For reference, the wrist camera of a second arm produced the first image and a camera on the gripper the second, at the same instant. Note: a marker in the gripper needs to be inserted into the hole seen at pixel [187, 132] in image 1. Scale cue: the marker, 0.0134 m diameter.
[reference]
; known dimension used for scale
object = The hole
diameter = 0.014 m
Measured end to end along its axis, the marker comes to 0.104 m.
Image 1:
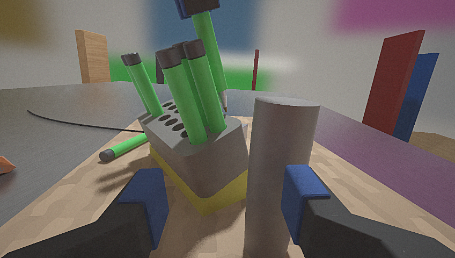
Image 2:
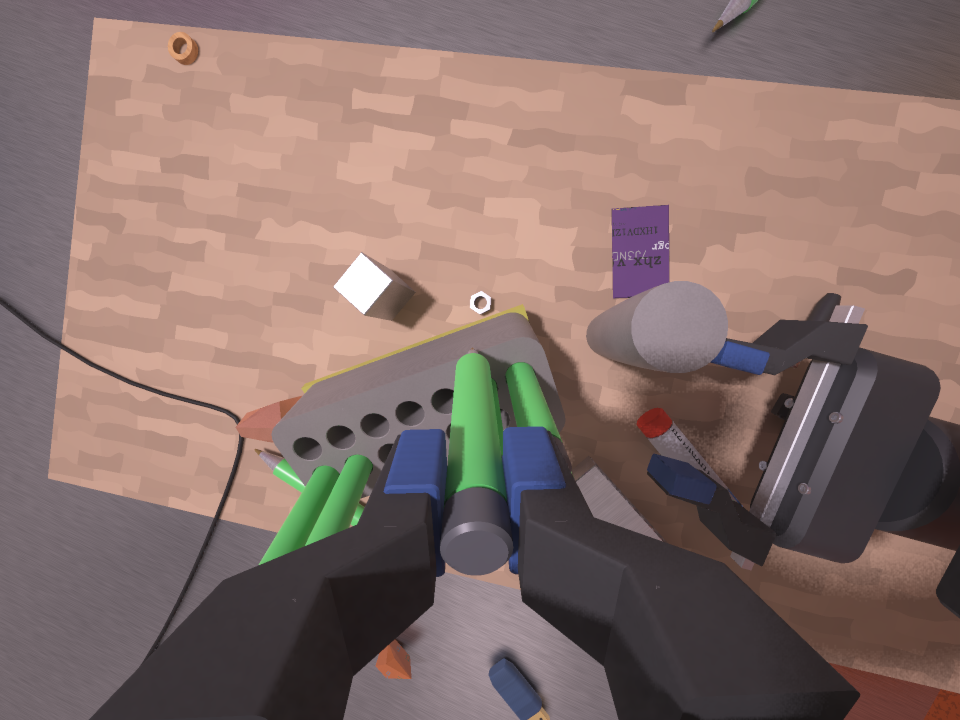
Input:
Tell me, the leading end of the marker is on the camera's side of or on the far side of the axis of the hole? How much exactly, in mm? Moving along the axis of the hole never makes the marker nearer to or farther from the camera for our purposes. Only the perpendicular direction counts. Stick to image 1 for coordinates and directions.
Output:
Far side, 14.5 mm
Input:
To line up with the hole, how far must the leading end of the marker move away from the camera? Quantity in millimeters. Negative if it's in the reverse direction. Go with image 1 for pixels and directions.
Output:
-14.5
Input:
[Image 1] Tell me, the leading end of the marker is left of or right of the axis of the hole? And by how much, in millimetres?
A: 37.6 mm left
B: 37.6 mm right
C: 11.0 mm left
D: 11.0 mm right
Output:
B
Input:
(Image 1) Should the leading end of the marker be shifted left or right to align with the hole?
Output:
Left
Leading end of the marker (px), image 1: [226, 111]
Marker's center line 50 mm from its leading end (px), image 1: [211, 56]
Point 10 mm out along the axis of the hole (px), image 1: [183, 122]
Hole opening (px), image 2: [495, 420]
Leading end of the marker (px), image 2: [472, 349]
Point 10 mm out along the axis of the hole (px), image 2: [497, 432]
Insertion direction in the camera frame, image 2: [-0.03, -0.38, 0.92]
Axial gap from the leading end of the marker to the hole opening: 1.0 mm
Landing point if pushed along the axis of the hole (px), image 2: [472, 348]
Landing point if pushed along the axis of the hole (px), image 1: [226, 112]
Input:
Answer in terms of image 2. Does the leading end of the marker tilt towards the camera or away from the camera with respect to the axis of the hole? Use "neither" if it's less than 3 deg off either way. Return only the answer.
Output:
neither
